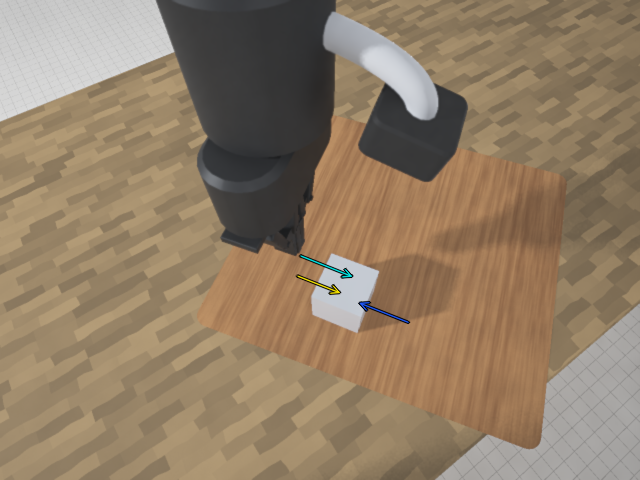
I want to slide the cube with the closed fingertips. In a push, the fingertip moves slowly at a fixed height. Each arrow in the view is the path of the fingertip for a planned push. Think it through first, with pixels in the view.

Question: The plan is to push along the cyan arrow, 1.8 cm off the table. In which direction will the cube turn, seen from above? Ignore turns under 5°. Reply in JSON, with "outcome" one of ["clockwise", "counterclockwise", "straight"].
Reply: Center of mass: (344, 293)
Path: (300, 255) to (351, 276)
Looking along the push, its line passes 2.2 cm left of the center of mass.
Pushing on the left turns it clockwise.
Answer: {"outcome": "clockwise"}
